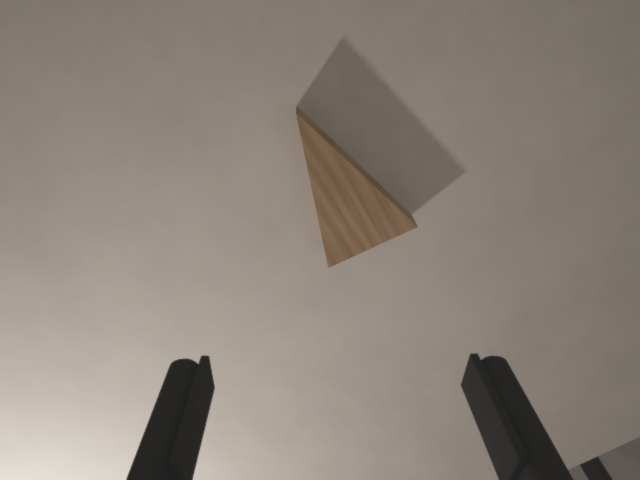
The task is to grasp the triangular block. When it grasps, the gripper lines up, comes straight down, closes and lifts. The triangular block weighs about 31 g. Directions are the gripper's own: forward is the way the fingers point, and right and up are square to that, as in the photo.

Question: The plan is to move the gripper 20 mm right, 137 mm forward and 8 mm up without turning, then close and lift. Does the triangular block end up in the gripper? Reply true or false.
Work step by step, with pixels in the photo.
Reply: Open fingertips: (293, 178) and (422, 178)
Their height above the table: 7 mm
Way in: clear.
The fingers overlap it by 10 mm from their tips.
Width at the pads: 40 mm
Once gripped, the pads press on it about 20° from head-on.
Weight: about 31 g
Center of mass: (348, 202), 15 mm horizontally from the middle of where it's gripped
The pads can hold that.
Answer: true
